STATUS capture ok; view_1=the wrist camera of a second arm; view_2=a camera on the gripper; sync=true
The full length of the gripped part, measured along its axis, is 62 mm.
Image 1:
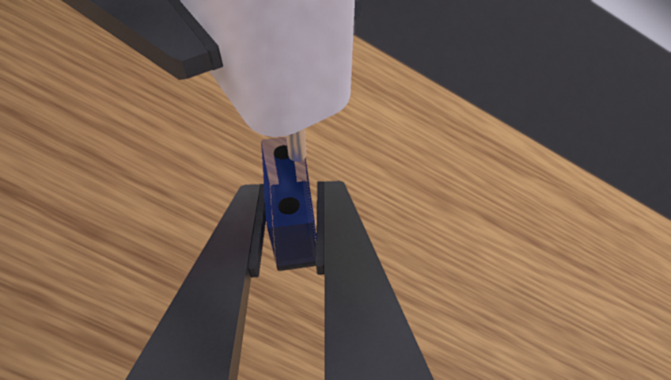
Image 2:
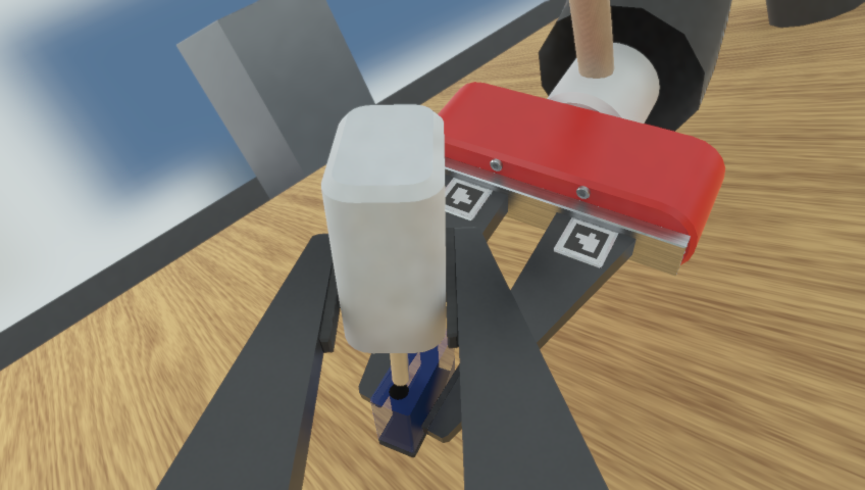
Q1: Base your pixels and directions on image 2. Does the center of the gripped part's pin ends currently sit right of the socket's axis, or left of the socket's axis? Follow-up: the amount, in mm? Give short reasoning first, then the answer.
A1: Tip at [402, 351], socket at [414, 364]
Gap along the axis ≈ 12.5 mm
Pushed straight in, it lands at [406, 379]
Its miss has a component of 9.4 px left
Scale that way ≈ 3.54 px/mm
Offset = 9.4 / 3.54 = 2.7 mm
=> 2.7 mm left

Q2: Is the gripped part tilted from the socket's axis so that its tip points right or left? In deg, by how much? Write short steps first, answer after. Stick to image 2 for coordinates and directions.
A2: Tip at [402, 351]
50 mm back along its center line: [390, 192]
If it were straight, that would be at [383, 203]
The difference has a component of 8.5 px right
At about 4.76 px/mm, that's 8.5 / 4.76 = 1.8 mm
Its rear end leans asin(1.8 / 50) = 2° that way, so its tip points left
=> 2 degrees left

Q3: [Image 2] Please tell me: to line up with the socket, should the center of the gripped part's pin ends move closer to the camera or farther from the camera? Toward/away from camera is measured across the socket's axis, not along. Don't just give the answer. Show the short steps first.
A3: Image 2: tip at [402, 351], socket at [414, 364]
Image 1: tip at [278, 130], socket at [285, 177]
Let g be the gap along the axis, d the offset away from image 2's camera, and s the offset to the right in image 2
s ≈ -2.6 mm
In image 2 it looks 3.8 mm out along the axis: 0.59 g + 0.8 d + 0.01 s = 3.8
In image 1 it looks 12.1 mm out along the axis: 0.65 g - 0.66 d - 0.38 s = 12.1
Solving: g = 12.6 mm, d = -4.5 mm
=> farther

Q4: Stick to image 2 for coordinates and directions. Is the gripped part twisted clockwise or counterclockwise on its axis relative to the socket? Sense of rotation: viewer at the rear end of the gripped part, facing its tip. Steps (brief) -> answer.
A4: Across its tip, its midline runs from [394, 351] to [410, 351]
Matched to the socket, that would run from [395, 349] to [409, 353]
So it's rolled about 25° counterclockwise
=> counterclockwise

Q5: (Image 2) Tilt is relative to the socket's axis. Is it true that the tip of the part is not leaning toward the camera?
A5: No

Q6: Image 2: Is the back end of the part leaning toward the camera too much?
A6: No
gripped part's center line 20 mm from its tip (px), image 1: [269, 70]
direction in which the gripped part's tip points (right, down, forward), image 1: [-0.01, 0.56, 0.83]
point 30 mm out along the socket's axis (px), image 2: [406, 292]
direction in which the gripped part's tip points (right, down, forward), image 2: [0.02, 0.79, 0.61]
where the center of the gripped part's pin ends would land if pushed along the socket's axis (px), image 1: [284, 163]
